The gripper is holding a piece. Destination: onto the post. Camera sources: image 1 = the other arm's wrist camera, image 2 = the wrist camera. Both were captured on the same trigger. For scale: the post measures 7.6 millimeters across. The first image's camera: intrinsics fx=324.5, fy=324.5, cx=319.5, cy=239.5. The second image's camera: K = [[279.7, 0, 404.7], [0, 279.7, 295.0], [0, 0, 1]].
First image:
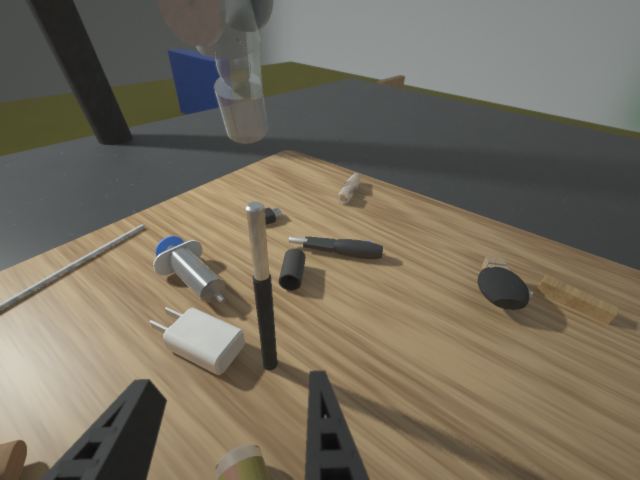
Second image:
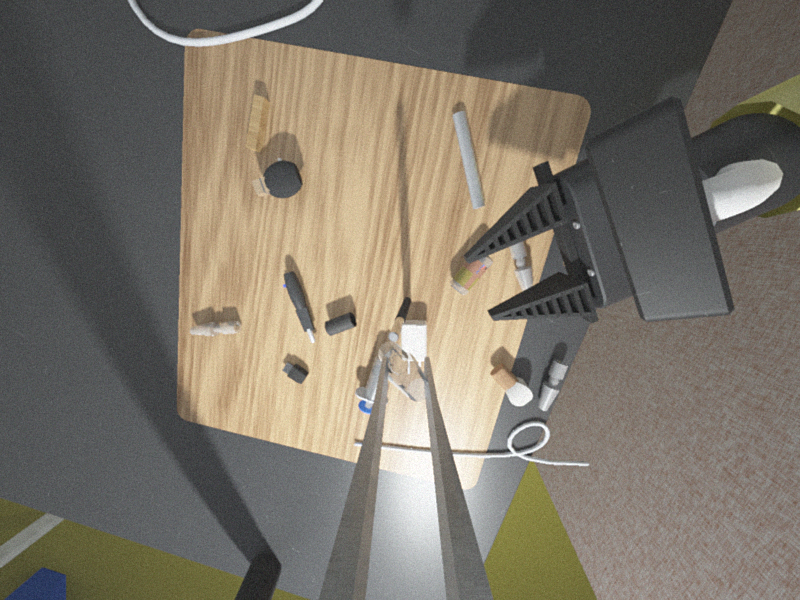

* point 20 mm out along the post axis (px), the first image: (250, 159)
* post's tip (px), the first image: (254, 205)
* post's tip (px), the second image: (393, 337)

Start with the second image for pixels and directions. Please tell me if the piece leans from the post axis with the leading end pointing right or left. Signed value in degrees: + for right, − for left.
-15.7

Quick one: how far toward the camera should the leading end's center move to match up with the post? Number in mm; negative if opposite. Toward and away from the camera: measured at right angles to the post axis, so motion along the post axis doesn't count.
-2.4

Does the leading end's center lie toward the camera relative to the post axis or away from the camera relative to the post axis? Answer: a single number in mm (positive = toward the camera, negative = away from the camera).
2.4
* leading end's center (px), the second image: (390, 352)
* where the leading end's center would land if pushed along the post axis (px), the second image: (396, 334)
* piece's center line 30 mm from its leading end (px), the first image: (228, 40)
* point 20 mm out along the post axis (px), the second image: (389, 347)
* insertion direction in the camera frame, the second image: [0.09, -0.20, 0.98]
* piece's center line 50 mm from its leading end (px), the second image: (412, 382)
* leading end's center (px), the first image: (247, 130)
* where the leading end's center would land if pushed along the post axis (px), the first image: (255, 208)

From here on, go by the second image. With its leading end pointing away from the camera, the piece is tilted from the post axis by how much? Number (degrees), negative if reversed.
14.7

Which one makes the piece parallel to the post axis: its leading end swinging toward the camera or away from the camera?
toward

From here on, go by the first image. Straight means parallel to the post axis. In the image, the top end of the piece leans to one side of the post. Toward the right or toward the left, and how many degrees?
Toward the left, 5.5°

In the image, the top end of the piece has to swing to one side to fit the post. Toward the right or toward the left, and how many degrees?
Toward the right, 5.5°
